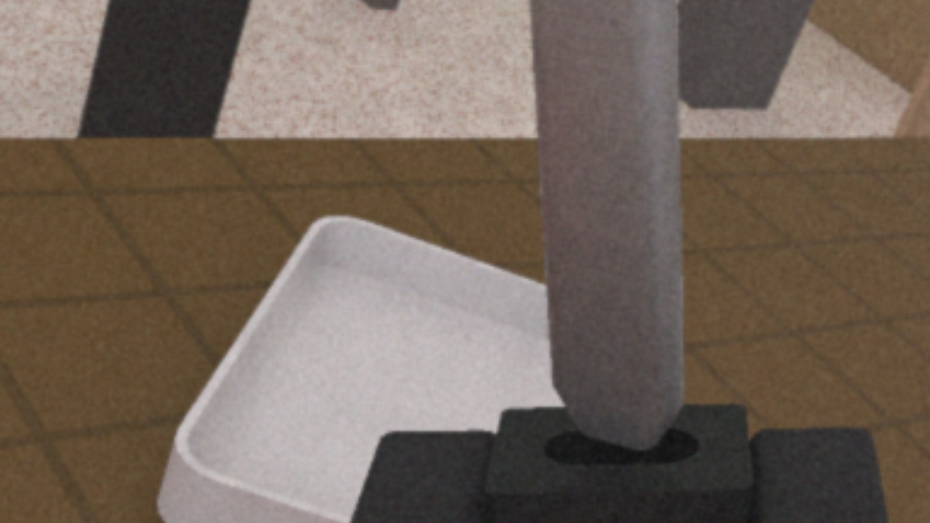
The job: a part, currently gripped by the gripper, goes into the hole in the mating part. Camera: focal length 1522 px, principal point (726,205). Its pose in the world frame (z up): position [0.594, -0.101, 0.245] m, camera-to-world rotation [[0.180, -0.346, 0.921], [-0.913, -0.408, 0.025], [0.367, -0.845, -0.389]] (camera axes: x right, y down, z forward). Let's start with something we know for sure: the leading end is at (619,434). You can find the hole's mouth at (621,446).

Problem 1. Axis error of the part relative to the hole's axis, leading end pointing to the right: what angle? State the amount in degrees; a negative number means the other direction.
0
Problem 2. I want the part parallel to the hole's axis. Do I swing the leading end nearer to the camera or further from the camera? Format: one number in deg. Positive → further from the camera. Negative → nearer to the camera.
-4
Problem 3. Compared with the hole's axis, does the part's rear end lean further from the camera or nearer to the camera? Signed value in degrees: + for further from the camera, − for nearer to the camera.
-4
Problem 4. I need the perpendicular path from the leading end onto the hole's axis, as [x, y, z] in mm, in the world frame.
[1.8, 0.3, -0.1]
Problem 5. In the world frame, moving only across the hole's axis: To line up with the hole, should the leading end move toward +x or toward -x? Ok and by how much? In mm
2 mm +x
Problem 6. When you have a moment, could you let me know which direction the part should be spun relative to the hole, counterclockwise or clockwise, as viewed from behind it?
Counterclockwise
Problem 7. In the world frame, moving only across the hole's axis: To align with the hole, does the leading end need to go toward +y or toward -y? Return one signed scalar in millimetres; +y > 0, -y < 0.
0
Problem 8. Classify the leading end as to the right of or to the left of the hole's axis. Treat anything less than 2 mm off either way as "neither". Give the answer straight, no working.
neither
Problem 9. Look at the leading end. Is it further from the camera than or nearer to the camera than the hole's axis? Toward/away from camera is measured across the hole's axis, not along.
nearer
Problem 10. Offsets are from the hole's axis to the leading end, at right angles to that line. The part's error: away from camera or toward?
Toward the camera.
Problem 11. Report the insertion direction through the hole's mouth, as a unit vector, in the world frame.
[0.00, -0.38, -0.93]
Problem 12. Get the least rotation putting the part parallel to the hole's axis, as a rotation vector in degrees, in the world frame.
[-1, 3, -1]
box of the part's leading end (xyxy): [580, 419, 658, 450]
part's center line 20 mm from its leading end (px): (610,204)
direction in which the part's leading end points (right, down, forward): [0.00, 0.91, 0.41]
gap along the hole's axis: 2 mm
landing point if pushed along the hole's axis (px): (620,457)
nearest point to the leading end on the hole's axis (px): (620,423)
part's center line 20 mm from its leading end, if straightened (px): (611,198)
